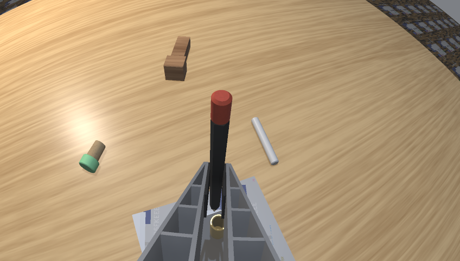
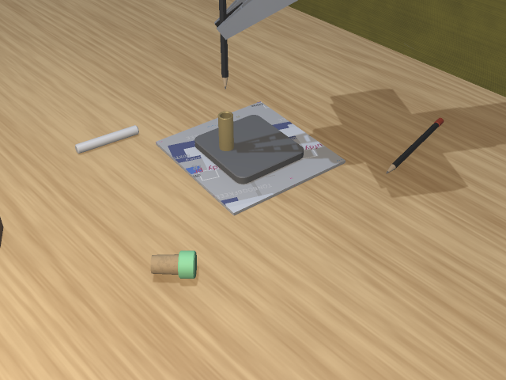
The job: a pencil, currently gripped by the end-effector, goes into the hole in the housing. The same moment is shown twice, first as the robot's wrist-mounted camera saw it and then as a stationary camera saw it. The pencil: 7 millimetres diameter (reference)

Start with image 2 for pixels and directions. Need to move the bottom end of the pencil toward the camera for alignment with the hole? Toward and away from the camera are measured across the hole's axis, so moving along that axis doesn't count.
No
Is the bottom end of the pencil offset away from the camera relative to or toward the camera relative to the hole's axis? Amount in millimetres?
4.4 mm toward
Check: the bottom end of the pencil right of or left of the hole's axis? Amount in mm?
0.7 mm right
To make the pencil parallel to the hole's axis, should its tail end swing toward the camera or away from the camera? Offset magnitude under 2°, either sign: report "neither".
neither
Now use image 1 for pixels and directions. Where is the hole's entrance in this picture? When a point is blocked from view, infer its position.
[218, 222]
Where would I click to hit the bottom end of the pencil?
[214, 211]
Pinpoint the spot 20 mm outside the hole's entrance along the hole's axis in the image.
[219, 215]
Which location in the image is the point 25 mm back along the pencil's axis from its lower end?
[214, 199]
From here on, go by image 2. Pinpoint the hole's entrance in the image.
[225, 114]
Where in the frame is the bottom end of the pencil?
[225, 89]
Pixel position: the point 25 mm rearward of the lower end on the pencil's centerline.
[224, 64]
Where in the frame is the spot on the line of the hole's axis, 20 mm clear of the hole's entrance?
[225, 96]
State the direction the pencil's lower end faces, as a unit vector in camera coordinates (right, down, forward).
[0.00, 0.78, 0.62]
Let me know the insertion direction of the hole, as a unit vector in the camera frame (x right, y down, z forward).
[0.00, 0.78, 0.62]
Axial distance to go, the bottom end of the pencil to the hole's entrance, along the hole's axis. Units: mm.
30.8 mm
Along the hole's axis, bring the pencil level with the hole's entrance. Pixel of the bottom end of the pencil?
[226, 117]
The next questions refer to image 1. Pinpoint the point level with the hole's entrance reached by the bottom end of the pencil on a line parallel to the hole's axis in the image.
[213, 221]
